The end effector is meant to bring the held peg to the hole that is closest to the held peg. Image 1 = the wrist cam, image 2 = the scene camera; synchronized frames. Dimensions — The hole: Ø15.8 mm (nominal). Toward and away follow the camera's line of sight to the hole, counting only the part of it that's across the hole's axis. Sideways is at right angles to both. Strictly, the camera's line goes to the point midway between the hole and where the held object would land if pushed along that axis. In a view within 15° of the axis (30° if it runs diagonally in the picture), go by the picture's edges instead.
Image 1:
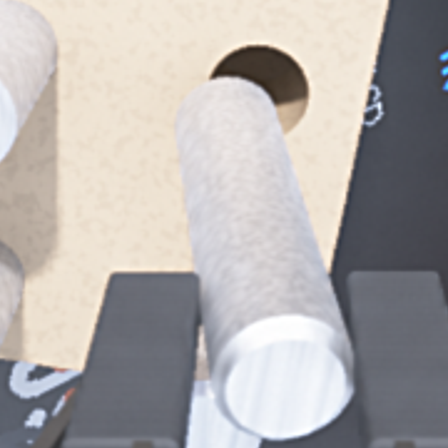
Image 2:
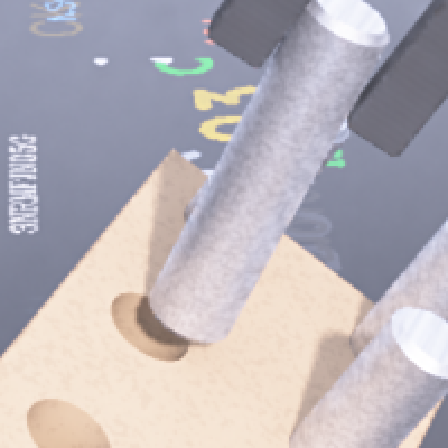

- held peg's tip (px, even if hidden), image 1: (225, 120)
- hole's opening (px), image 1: (258, 93)
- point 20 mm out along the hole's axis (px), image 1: (256, 138)
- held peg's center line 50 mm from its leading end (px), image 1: (267, 305)
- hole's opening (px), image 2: (150, 326)
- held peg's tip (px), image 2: (185, 320)
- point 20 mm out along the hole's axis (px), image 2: (209, 250)
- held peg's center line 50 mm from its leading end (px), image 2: (309, 87)
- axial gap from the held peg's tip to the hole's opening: 0.0027 m
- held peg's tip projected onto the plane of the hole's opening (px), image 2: (177, 330)
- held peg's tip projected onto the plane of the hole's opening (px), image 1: (225, 114)
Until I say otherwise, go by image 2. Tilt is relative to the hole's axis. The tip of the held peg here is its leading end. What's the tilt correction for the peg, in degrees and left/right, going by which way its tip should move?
9° left
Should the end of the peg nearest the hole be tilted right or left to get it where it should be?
left
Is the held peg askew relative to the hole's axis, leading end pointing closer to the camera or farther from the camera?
closer
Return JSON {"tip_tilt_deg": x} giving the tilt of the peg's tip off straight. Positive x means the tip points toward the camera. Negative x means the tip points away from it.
{"tip_tilt_deg": 5}
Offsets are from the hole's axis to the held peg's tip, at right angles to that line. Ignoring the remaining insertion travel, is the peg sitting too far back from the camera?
Yes.
